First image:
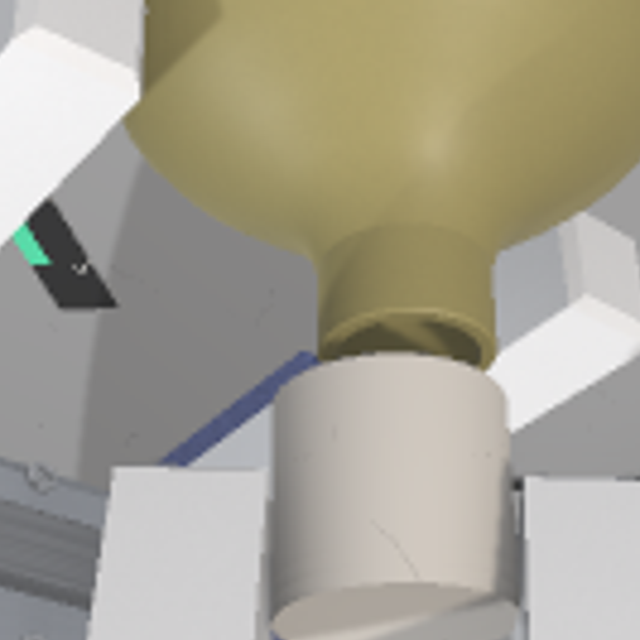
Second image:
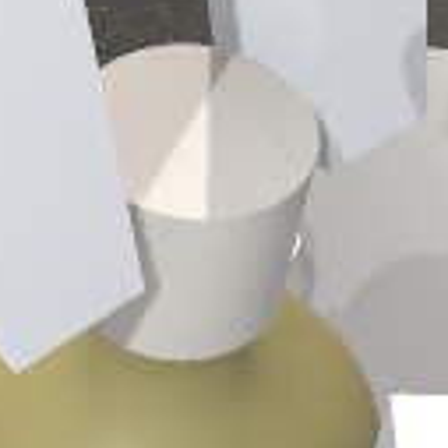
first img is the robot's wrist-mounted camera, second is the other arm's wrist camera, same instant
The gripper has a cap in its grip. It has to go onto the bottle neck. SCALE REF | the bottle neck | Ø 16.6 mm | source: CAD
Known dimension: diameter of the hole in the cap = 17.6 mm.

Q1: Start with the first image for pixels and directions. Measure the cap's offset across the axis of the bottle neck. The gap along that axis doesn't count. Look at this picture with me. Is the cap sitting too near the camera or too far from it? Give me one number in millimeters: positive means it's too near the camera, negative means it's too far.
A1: -3.3 mm
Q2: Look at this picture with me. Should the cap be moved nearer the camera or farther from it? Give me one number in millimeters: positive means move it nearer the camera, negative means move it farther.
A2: +3.3 mm
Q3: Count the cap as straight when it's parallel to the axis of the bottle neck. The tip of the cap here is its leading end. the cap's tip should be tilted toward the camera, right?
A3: no
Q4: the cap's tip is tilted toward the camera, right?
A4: yes
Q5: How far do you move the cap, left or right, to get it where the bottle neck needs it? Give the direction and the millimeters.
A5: 1.9 mm right
